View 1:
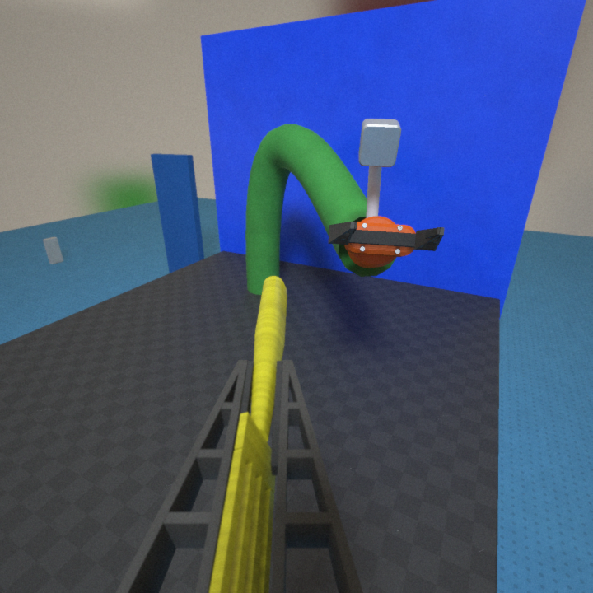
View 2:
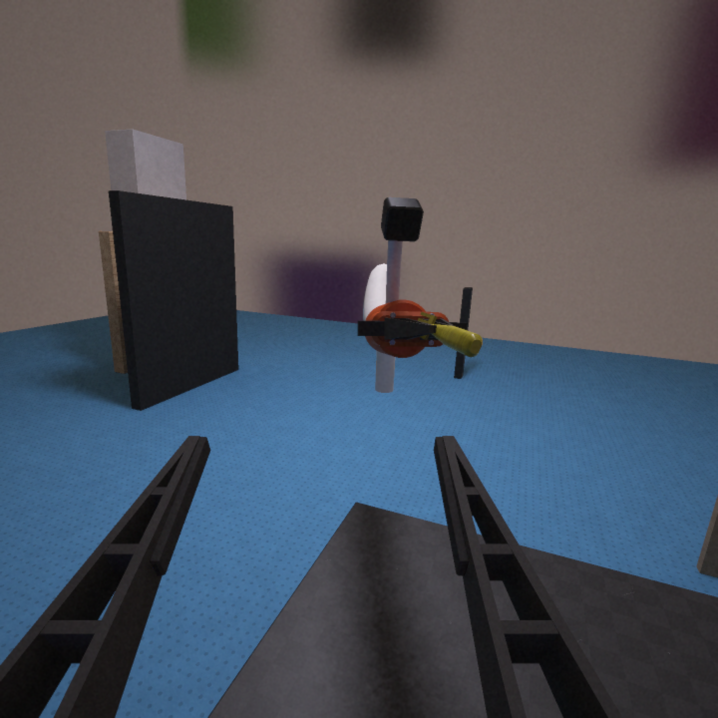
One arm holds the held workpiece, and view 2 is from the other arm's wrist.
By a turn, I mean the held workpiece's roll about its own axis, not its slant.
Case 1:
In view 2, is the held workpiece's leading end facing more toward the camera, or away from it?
toward
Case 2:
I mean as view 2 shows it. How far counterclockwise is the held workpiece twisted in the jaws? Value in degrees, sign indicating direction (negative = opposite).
-21
